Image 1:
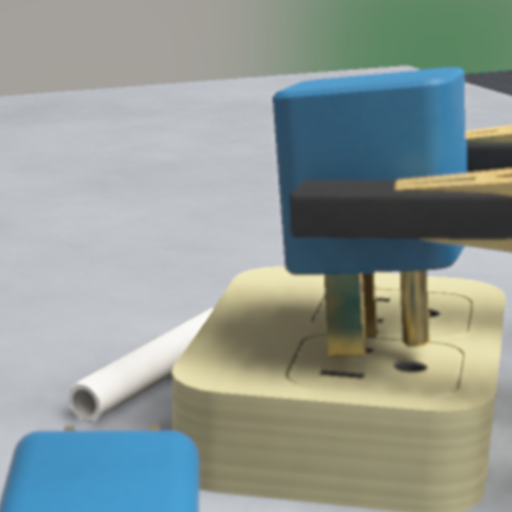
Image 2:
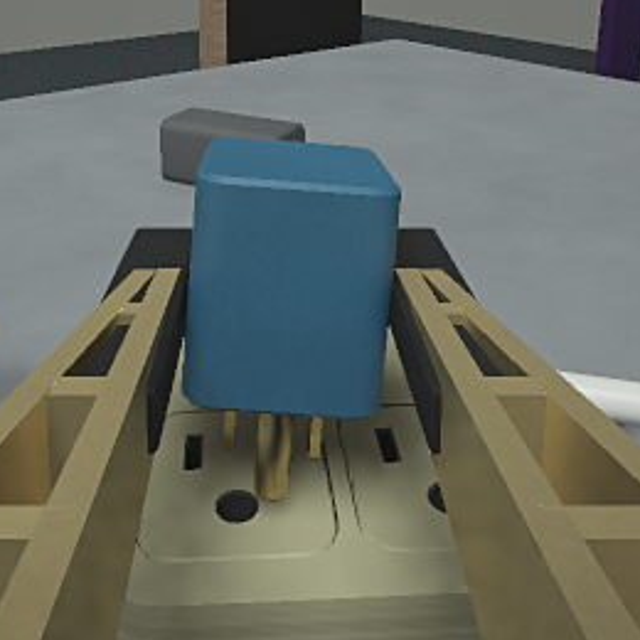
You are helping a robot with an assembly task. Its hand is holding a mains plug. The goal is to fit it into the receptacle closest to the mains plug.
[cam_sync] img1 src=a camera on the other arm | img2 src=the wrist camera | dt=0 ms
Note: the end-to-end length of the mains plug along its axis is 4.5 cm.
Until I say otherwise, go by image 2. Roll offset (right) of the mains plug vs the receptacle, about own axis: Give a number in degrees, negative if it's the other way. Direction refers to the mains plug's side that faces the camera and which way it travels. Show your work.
Across its tip, its midline runs from [221, 462] to [319, 469]
Matched to the receptacle, that would run from [221, 463] to [319, 467]
So it's rolled about 3° left
Answer: -3
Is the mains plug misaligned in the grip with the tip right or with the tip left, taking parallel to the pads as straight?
Left
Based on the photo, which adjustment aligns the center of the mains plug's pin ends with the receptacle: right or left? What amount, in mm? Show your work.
Tip at [270, 465], receptacle at [236, 474]
Gap along the axis ≈ 1.7 mm
Pushed straight in, it lands at [270, 475]
Its miss has a component of 33.9 px right
Scale that way ≈ 6.95 px/mm
Offset = 33.9 / 6.95 = 4.9 mm
Answer: 4.9 mm left
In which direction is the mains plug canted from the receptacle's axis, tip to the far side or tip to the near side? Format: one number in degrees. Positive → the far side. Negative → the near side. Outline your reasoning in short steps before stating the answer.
If it were straight, the mains plug would be seen about 50° from end-on
It's seen about 58° from end-on
Its top leans 58 - 50 = 8° to the far side, so its tip points to the near side
Answer: -8
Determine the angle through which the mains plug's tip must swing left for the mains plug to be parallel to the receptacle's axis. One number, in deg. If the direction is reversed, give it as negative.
-5
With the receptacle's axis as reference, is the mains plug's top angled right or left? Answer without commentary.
Right
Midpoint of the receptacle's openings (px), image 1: [376, 363]
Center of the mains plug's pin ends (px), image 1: [382, 345]
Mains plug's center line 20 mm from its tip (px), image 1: [377, 231]
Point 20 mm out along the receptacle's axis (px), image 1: [384, 250]
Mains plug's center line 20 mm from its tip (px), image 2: [281, 331]
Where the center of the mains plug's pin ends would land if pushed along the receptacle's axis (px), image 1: [382, 354]
